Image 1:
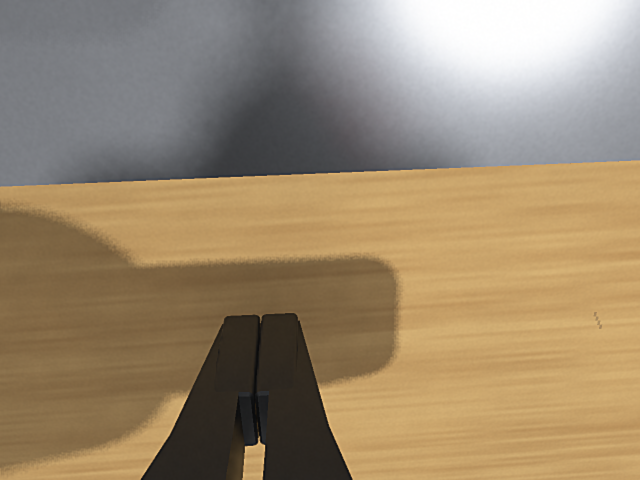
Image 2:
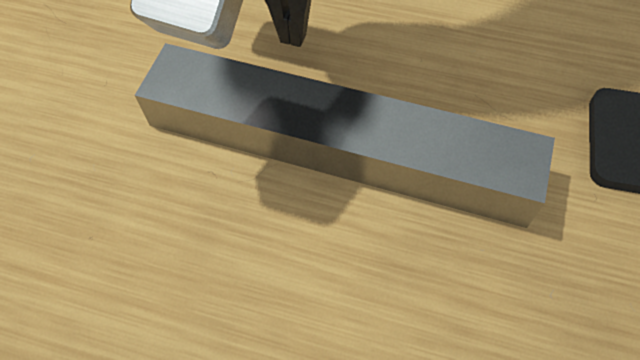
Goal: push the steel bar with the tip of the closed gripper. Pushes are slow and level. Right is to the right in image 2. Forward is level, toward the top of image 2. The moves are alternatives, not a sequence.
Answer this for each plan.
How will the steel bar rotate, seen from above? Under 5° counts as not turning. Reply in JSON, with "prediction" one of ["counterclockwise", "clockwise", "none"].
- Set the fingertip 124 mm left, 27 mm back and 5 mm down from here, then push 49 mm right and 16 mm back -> {"prediction": "none"}
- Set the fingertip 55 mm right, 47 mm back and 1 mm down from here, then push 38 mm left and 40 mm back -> {"prediction": "none"}
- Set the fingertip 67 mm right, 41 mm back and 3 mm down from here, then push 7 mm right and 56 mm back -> {"prediction": "clockwise"}
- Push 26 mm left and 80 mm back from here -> {"prediction": "counterclockwise"}
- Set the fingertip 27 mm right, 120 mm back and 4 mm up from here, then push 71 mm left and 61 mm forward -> {"prediction": "clockwise"}
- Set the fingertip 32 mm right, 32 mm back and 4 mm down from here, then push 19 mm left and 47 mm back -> {"prediction": "counterclockwise"}
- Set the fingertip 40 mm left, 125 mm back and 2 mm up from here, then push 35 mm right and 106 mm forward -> {"prediction": "clockwise"}
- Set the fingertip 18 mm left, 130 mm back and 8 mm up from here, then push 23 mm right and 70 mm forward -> {"prediction": "clockwise"}
